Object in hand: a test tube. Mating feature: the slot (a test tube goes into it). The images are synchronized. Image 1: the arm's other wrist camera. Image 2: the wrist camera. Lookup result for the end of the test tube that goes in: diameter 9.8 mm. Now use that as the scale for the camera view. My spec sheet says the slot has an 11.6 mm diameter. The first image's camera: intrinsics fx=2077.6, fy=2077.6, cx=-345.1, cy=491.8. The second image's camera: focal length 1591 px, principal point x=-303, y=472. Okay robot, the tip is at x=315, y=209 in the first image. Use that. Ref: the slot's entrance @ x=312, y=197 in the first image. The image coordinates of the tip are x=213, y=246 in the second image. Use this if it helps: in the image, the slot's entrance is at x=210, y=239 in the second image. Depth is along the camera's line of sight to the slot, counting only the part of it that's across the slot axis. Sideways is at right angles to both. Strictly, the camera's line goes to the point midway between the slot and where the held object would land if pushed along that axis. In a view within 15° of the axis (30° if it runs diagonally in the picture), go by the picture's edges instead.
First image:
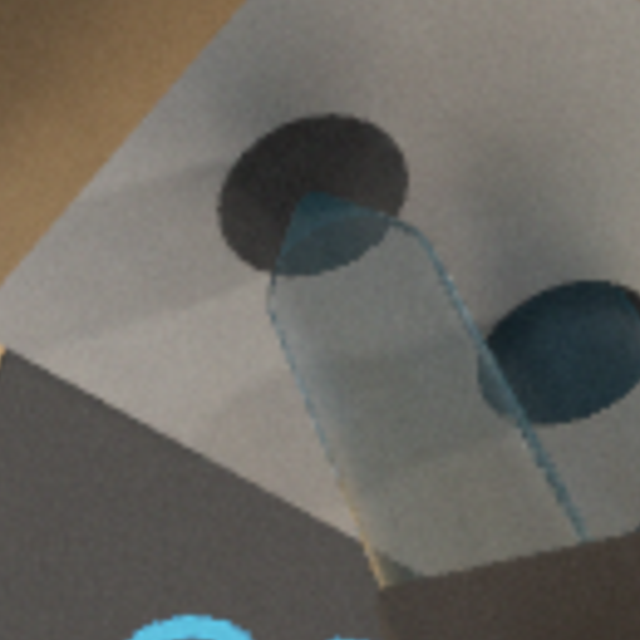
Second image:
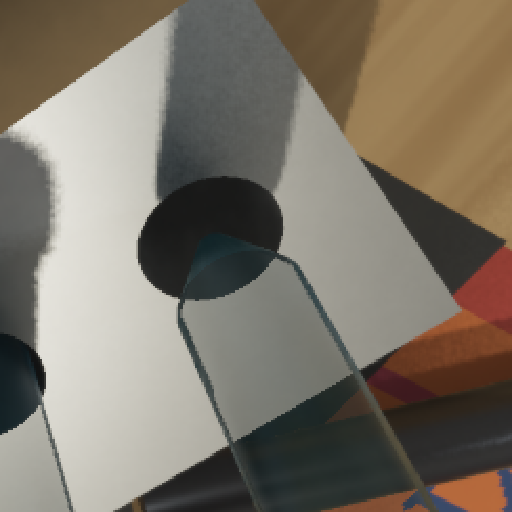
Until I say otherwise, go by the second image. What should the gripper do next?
It's lined up and straight, so push it straight in.
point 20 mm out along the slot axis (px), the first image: x=404, y=385
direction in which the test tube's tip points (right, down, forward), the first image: [0.00, -0.63, 0.78]
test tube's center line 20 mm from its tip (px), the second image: x=285, y=391
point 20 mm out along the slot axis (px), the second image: x=280, y=384
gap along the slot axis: 1.2 mm
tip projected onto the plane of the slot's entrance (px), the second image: x=209, y=238
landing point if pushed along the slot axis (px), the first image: x=310, y=199
